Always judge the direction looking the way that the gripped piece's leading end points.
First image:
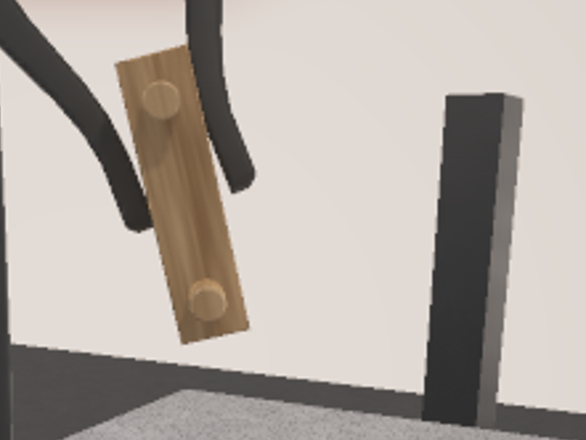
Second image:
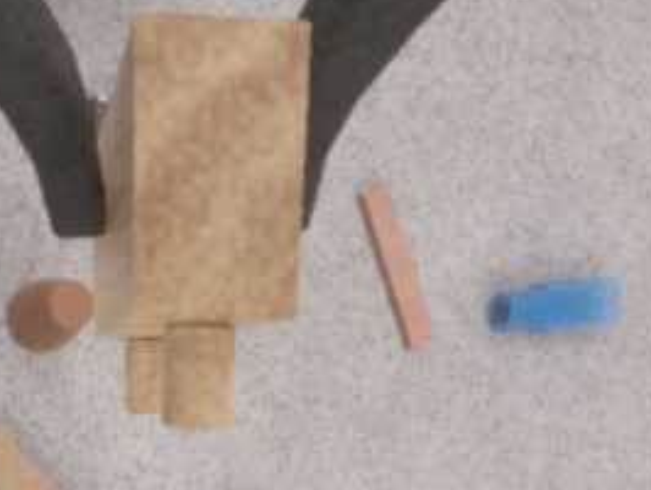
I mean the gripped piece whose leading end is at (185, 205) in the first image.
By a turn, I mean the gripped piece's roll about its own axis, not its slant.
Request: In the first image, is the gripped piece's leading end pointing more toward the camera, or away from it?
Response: toward
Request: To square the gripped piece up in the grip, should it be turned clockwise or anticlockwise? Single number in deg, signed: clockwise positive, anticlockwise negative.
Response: +8
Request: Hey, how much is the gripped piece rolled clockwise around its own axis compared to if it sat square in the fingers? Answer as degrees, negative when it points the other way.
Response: -8
